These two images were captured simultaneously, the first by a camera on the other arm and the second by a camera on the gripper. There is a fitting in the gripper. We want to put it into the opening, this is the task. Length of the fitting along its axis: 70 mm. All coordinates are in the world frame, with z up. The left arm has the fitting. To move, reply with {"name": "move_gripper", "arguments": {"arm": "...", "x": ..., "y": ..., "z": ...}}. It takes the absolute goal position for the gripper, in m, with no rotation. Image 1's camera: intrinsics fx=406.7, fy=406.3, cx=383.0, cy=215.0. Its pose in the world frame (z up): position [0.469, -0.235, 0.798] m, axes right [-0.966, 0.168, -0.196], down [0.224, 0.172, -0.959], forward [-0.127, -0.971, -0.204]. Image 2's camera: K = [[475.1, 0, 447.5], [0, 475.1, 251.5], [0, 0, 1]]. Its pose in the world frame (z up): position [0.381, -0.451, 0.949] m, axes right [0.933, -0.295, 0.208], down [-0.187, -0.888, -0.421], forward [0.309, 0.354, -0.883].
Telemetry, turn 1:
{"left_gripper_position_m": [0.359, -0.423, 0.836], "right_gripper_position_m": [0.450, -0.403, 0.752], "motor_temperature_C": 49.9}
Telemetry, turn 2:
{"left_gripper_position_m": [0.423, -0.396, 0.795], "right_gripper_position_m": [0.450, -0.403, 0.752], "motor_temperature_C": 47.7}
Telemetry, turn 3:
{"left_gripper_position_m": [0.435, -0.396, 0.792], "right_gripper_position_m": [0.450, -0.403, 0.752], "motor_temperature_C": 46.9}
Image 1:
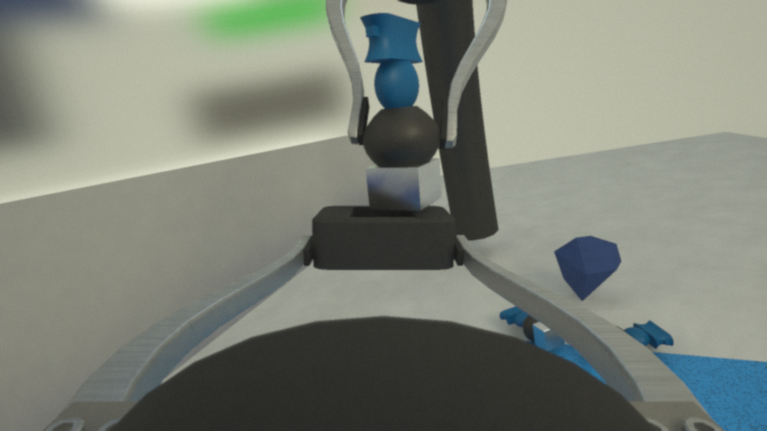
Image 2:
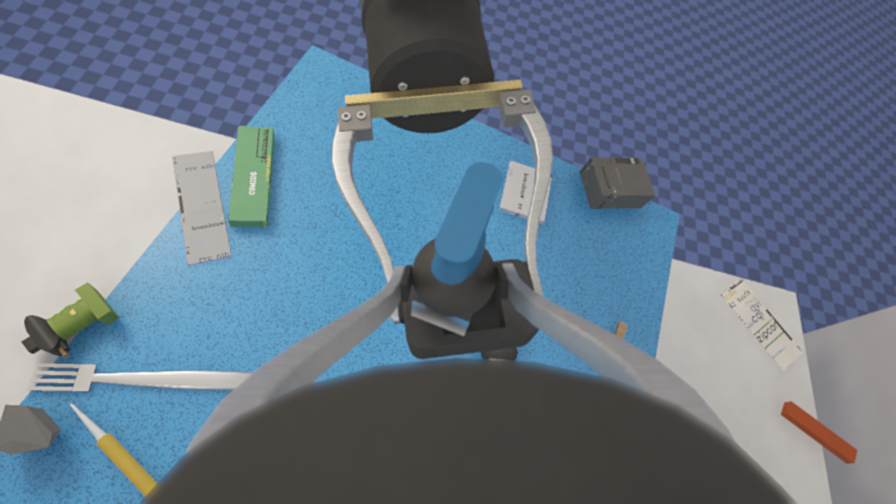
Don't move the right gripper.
{"name": "move_gripper", "arguments": {"arm": "right", "x": 0.450, "y": -0.403, "z": 0.752}}
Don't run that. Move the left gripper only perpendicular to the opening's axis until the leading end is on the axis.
{"name": "move_gripper", "arguments": {"arm": "left", "x": 0.445, "y": -0.397, "z": 0.794}}
